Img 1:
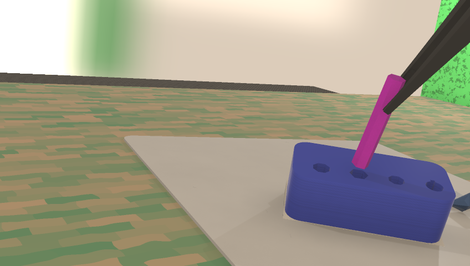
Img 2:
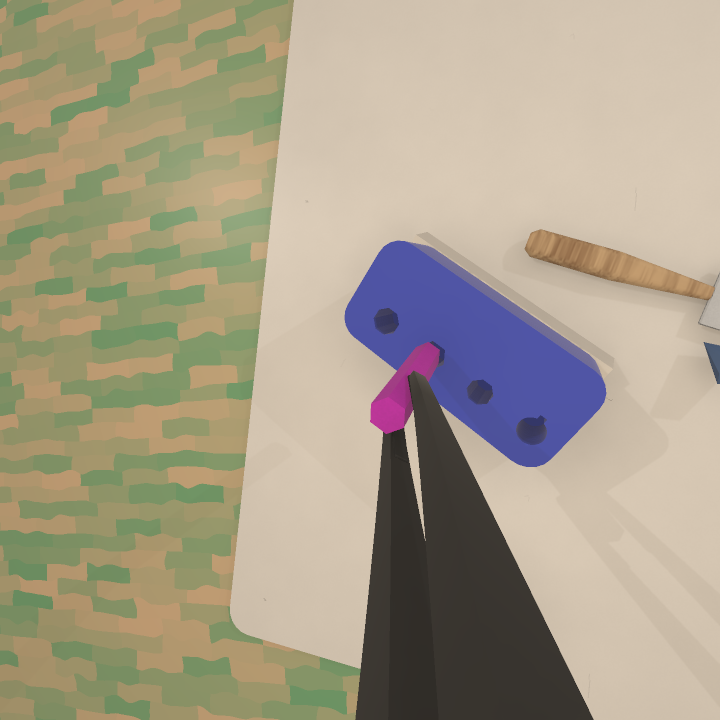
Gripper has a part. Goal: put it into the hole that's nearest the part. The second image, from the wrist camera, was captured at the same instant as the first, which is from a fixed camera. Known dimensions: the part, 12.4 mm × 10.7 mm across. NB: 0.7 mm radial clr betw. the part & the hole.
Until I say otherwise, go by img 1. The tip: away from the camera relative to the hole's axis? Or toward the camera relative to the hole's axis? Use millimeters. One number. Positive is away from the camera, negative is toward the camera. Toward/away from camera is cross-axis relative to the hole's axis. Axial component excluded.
1.1
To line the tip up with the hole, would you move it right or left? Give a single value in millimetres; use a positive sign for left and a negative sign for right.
-1.1
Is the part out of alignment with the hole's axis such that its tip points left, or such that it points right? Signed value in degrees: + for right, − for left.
-7.8
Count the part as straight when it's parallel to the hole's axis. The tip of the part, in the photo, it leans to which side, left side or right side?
left
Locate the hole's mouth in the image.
[358, 173]
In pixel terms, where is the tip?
[359, 164]
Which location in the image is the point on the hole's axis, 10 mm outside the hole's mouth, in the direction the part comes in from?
[361, 162]
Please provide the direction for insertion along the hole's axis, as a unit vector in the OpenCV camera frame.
[-0.10, 0.88, 0.46]
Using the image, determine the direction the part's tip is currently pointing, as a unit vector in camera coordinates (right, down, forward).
[-0.23, 0.84, 0.48]
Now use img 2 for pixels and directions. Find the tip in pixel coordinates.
[427, 355]
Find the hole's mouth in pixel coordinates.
[431, 355]
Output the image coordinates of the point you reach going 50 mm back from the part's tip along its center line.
[402, 392]
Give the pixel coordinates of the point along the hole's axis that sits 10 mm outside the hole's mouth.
[425, 359]
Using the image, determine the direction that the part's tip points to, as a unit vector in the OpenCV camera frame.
[0.32, -0.27, 0.91]
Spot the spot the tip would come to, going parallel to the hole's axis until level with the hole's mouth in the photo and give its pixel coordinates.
[431, 352]
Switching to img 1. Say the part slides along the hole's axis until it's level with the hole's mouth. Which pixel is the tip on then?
[357, 172]
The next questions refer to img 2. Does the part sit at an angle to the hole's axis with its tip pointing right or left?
Left
